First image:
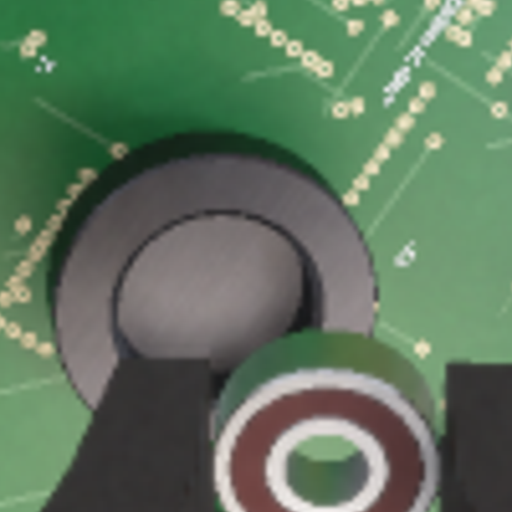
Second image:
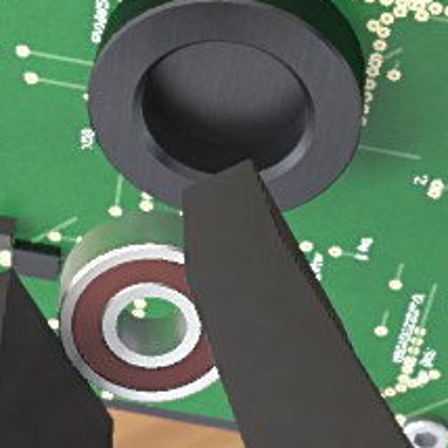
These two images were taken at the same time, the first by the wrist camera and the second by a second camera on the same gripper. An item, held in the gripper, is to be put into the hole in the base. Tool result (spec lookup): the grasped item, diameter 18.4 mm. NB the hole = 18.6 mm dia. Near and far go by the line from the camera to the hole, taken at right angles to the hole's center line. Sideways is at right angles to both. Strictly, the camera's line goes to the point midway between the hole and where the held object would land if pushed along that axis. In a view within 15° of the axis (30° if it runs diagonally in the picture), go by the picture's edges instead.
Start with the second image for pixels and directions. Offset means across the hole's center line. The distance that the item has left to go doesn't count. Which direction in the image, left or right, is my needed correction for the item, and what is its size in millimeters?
Right, 4.0 mm

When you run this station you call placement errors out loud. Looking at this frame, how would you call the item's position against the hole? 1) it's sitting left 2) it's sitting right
1

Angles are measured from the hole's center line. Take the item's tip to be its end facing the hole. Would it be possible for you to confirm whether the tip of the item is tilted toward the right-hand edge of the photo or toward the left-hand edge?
It is tilted toward the left-hand edge.

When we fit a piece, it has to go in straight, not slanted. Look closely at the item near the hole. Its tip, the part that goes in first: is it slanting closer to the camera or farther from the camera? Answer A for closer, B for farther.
B

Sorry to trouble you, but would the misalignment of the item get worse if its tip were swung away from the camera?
Yes

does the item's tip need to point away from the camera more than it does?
no

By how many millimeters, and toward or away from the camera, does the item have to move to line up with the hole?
3.0 mm toward the camera.

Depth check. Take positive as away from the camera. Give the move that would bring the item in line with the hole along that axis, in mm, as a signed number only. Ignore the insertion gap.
-3.0

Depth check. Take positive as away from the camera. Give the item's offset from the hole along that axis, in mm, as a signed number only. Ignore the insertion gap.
+3.0
